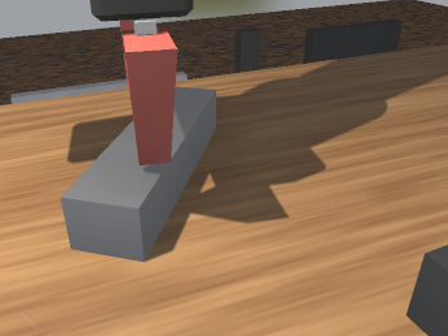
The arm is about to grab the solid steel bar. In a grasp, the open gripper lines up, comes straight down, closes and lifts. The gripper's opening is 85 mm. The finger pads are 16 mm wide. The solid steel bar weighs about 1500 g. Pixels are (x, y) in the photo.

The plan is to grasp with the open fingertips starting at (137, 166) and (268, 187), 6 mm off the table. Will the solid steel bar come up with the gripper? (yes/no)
no
